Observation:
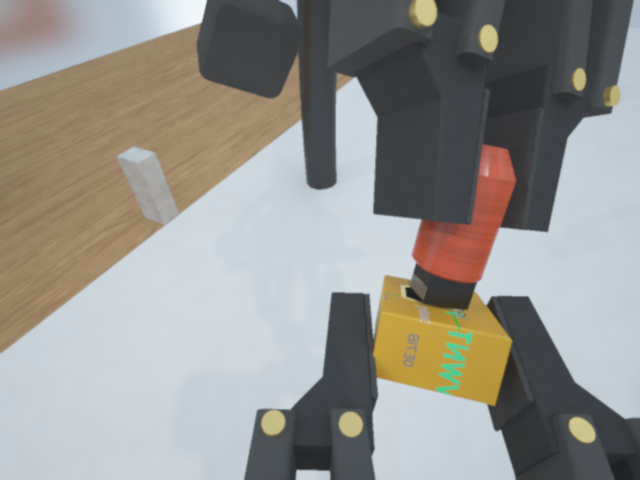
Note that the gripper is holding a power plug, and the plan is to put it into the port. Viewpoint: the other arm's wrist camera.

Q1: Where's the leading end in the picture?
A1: x=435, y=296
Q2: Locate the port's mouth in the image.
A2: x=426, y=296
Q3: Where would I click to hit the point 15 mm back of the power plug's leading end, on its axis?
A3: x=452, y=241
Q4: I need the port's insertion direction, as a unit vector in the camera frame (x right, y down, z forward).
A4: [-0.15, 0.97, 0.19]
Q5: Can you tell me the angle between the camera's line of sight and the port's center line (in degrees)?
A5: 74°
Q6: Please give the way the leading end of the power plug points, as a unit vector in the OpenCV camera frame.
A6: [-0.19, 0.94, 0.29]
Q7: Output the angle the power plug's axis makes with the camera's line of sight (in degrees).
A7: 69°
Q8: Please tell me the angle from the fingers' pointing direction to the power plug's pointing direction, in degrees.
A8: 13°
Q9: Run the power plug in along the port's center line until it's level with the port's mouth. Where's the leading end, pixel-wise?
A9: x=434, y=302
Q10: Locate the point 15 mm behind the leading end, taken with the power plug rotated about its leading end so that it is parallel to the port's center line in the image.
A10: x=447, y=239
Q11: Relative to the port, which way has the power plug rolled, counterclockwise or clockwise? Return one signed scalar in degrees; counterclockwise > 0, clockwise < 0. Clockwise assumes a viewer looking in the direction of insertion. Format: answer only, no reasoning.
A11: 21
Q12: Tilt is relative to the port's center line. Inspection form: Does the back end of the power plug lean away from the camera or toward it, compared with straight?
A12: The back end leans 5° toward the camera.
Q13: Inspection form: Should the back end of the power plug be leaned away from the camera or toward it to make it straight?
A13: The back end should be leaned 5° away from the camera.
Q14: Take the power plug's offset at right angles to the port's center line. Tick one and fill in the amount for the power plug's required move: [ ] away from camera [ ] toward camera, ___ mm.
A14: Away from camera, 4 mm
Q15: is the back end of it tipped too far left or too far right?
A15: right
